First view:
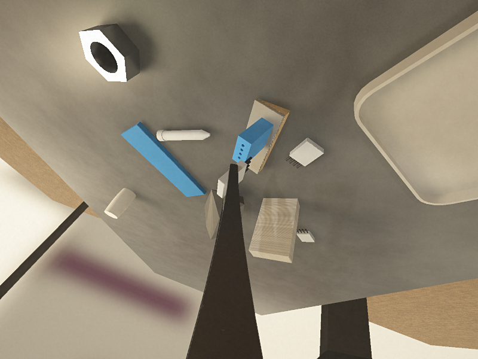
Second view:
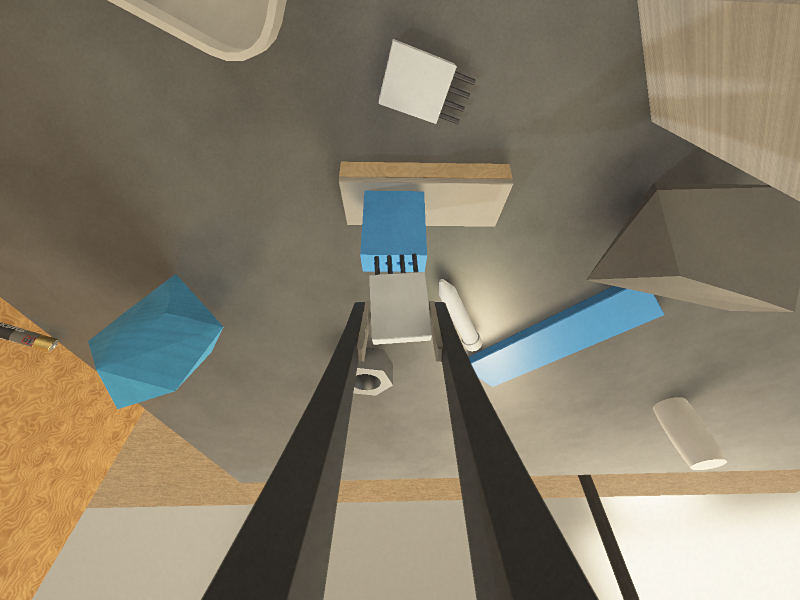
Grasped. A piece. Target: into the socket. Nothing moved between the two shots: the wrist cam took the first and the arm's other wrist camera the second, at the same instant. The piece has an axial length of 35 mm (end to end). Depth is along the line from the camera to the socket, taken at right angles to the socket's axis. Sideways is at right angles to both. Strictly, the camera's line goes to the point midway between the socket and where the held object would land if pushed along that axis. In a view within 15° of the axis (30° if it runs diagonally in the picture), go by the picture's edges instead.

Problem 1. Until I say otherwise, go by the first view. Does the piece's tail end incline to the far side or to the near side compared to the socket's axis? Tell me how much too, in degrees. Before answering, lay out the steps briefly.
If it were straight, the piece would be seen about 50° from end-on
It's seen about 55° from end-on
Its tail end leans 55 - 50 = 5° to the far side, so its tip points to the near side
=> far side, 5°

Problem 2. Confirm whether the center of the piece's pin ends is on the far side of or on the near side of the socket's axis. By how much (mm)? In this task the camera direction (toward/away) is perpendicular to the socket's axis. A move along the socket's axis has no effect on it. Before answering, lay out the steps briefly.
The first view: tip at (249, 163), socket at (241, 152)
The second view: tip at (395, 255), socket at (393, 263)
Let g be the gap along the axis, d the offset away from the first view's camera, and s the offset downward in the first view
s ≈ 11.8 mm
In the first view it looks 0.7 mm out along the axis: 0.76 g + 0.65 d - 0.03 s = 0.7
In the second view it looks 0.6 mm across the axis (right is positive): 0.94 d + 0.33 s = 0.6
Solving: g = 4.4 mm, d = -3.5 mm
=> near side, 3.5 mm

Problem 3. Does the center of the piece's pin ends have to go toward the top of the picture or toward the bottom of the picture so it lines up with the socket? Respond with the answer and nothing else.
up

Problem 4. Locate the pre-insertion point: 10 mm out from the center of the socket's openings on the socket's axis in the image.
(234, 158)

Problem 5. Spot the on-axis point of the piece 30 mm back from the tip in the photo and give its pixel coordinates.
(225, 185)

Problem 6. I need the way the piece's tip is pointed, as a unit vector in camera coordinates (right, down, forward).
[0.64, -0.59, 0.50]

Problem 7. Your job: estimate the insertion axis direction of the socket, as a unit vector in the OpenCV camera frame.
[0.58, -0.58, 0.57]

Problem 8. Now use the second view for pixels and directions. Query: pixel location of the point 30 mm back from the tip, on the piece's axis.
(400, 326)

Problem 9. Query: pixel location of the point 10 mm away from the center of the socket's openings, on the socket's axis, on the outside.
(393, 283)

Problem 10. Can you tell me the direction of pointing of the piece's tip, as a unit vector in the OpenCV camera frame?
[-0.07, -0.91, 0.40]

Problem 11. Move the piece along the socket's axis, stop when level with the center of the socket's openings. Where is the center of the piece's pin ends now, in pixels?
(395, 247)

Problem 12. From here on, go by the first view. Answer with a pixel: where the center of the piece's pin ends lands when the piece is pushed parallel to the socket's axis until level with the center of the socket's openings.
(252, 160)
